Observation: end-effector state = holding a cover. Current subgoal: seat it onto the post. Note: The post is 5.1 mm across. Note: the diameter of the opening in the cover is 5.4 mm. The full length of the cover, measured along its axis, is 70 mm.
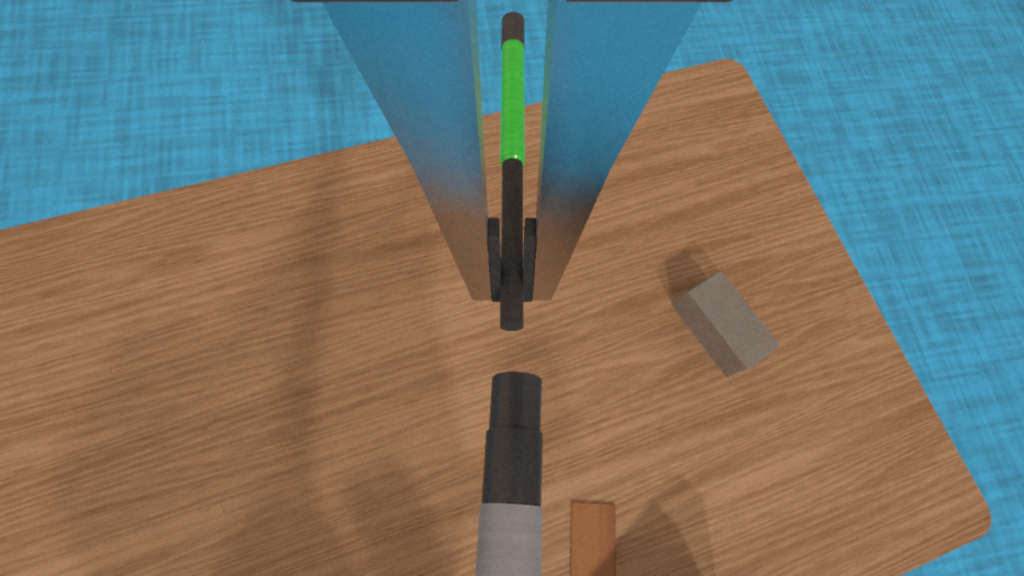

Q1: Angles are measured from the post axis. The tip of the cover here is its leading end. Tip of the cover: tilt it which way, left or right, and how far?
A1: 3° to the left

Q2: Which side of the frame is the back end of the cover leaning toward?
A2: Left

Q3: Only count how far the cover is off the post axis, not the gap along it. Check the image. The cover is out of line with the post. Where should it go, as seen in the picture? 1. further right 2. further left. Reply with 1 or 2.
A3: 2

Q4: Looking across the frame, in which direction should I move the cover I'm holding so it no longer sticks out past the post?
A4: To the left.

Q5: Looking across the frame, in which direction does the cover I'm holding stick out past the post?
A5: To the right.

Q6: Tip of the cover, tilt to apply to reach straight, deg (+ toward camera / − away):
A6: -2°
